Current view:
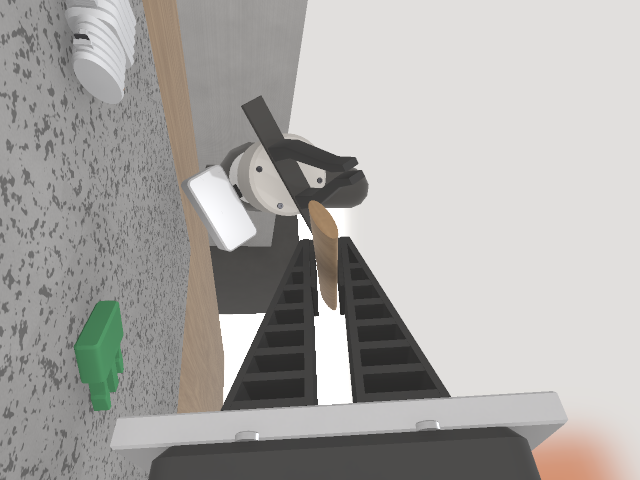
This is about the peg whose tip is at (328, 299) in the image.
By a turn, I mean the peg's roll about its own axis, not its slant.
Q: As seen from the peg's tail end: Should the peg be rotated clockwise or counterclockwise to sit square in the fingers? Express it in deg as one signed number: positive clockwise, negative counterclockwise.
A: 29
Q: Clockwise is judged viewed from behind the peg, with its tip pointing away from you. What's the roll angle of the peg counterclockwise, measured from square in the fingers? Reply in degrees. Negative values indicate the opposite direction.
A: 29
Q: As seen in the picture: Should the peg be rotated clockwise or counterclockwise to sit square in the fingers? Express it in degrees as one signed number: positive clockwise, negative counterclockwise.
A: 29
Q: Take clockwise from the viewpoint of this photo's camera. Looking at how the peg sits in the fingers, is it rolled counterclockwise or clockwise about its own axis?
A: counterclockwise
